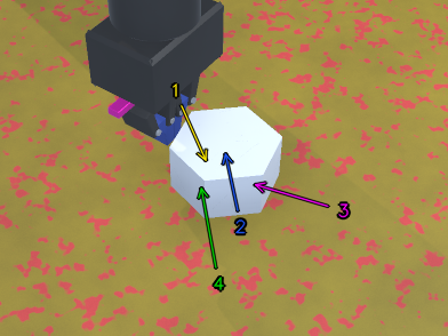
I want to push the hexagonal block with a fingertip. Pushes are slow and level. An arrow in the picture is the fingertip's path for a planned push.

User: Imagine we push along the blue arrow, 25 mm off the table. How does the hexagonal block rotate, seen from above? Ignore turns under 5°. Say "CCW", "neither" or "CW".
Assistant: neither
